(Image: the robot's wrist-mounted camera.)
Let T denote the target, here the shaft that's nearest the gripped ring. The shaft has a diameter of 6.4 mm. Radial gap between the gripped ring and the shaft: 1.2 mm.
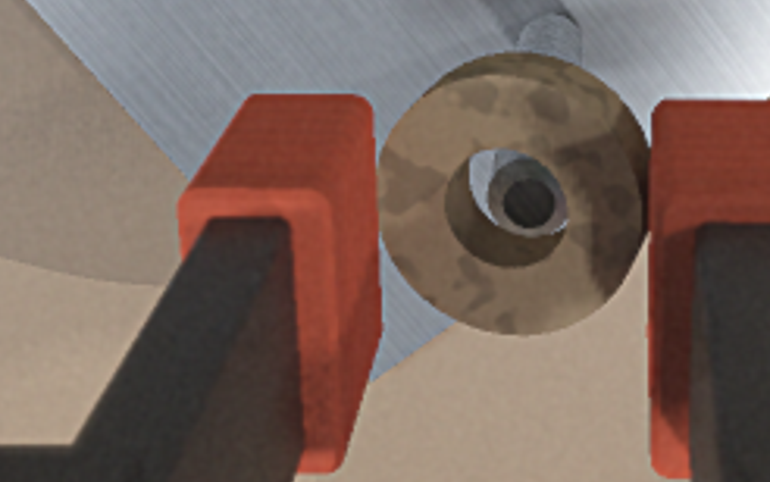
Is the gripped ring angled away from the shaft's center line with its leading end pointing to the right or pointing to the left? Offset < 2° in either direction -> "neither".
Right
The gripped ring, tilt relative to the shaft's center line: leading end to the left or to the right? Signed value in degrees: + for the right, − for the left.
+11
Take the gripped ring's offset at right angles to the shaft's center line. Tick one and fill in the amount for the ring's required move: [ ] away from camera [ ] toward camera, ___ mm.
Away from camera, 2.5 mm
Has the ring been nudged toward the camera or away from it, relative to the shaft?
Toward it
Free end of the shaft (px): (529, 203)
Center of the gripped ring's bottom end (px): (527, 179)
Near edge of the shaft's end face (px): (532, 179)
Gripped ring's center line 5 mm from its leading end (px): (510, 203)
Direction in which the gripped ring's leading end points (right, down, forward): [0.20, -0.38, 0.90]
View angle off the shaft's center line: 20°
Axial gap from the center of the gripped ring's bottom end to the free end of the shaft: 1.9 mm
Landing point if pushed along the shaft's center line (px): (529, 170)
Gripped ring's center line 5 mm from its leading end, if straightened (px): (524, 203)
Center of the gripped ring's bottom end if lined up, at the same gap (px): (527, 213)
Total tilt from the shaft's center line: 11°
